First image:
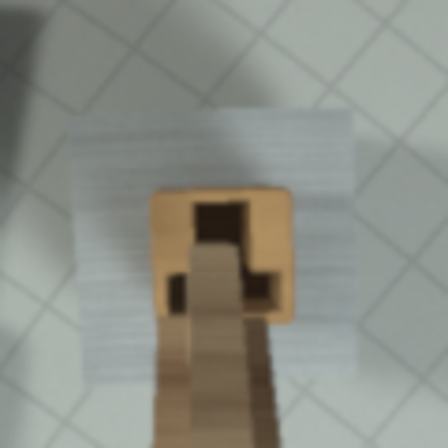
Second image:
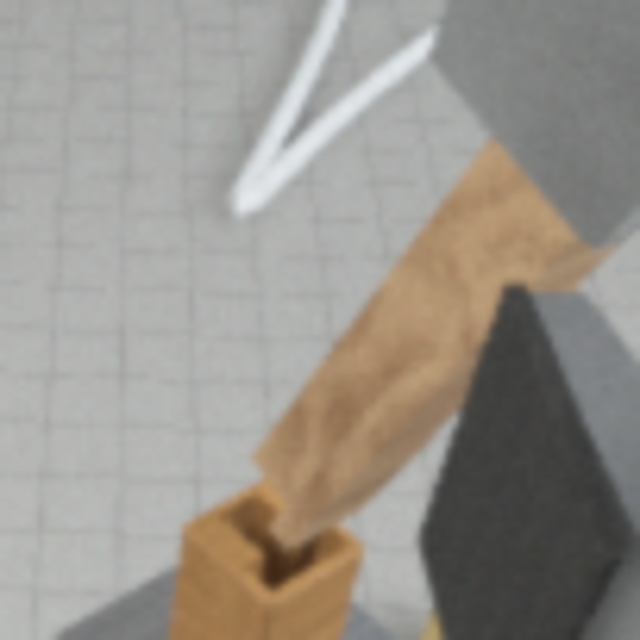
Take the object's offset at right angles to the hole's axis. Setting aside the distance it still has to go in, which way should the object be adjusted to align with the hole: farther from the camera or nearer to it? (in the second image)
Farther
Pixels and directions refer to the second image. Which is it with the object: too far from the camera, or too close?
Too close to the camera, 2.9 mm.
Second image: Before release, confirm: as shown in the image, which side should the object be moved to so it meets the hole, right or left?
Left
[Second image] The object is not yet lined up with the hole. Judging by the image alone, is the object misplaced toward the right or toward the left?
Toward the right
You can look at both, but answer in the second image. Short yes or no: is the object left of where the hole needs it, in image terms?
No
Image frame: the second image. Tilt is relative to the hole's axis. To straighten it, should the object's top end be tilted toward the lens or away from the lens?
Away from the lens, 14 degrees.
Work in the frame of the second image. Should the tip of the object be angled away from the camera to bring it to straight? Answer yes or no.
no
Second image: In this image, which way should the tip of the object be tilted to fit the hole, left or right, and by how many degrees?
Right, 15 degrees
